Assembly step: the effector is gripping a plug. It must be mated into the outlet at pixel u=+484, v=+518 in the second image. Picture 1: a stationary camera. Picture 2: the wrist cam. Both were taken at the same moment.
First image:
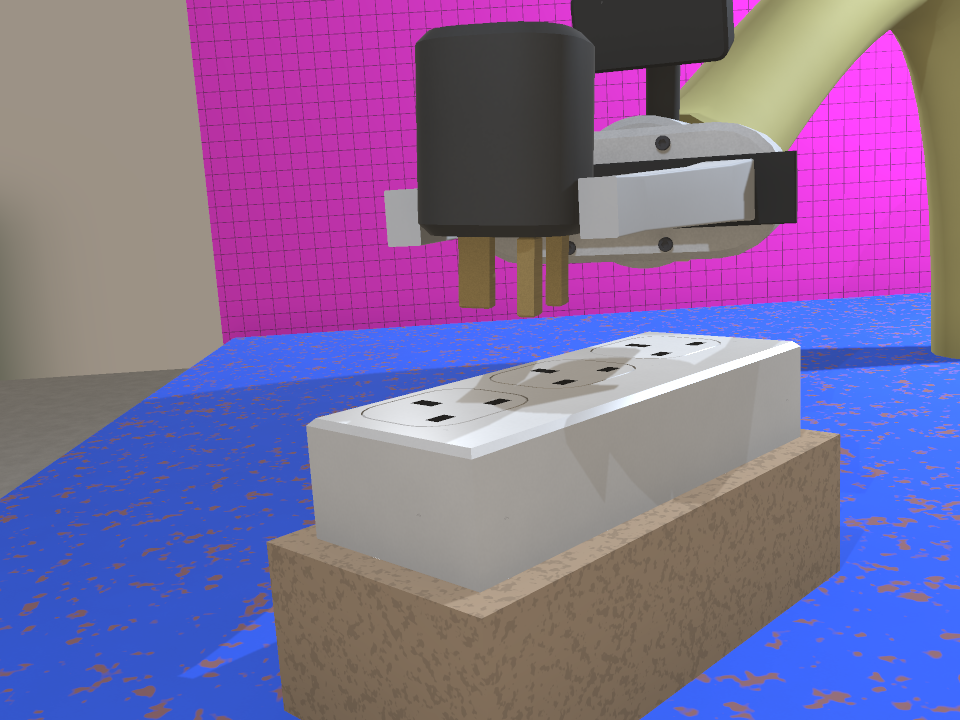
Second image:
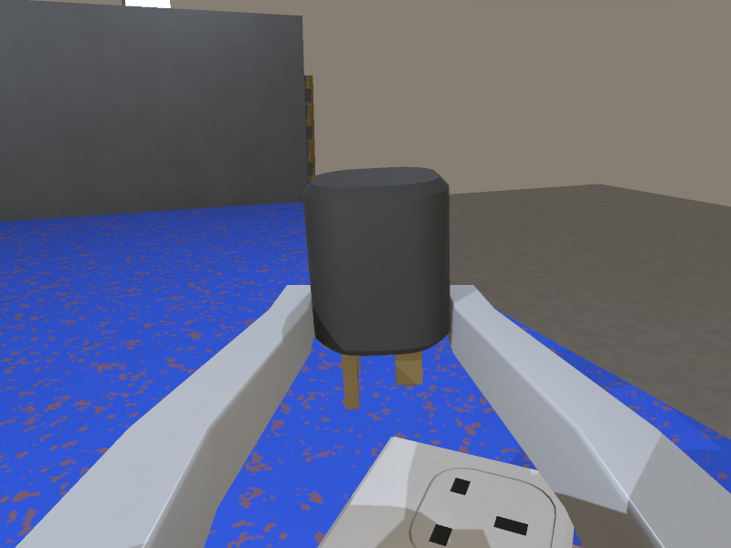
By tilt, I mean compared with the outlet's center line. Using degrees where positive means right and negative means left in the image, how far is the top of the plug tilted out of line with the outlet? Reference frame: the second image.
-3°

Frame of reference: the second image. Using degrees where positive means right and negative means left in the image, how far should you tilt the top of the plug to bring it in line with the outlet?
3°

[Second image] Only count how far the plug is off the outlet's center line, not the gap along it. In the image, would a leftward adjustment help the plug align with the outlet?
No

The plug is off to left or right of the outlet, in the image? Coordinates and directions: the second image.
Left

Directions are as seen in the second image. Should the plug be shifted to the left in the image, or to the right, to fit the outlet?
It should be shifted to the right.

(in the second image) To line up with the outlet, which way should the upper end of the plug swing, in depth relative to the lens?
Away from the lens

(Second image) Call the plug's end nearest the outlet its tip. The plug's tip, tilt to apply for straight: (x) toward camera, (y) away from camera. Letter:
x

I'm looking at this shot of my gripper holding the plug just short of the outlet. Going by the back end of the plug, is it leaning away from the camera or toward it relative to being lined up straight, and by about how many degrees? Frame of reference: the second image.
Toward the camera, 2°

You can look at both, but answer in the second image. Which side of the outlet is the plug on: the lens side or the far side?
the far side

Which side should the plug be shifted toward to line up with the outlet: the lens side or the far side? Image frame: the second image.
the lens side

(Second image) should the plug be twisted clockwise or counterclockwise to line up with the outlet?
clockwise

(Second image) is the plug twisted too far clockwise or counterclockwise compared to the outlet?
counterclockwise

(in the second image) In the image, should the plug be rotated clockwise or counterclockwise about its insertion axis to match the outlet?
clockwise
